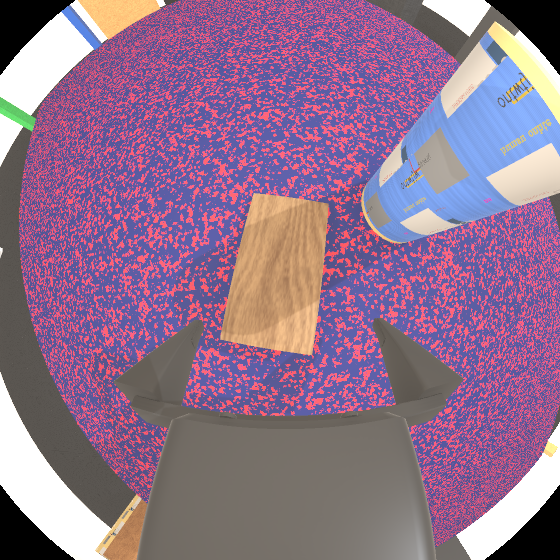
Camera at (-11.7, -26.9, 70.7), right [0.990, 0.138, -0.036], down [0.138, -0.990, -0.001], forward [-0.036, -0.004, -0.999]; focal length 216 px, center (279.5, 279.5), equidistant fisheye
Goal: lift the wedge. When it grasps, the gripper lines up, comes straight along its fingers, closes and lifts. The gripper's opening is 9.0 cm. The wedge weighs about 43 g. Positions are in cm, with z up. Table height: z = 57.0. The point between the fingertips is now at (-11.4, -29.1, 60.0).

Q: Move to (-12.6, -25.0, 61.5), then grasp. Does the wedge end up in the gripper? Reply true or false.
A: false

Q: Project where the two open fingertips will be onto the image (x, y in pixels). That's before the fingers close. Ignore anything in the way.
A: (180, 239) and (373, 235)
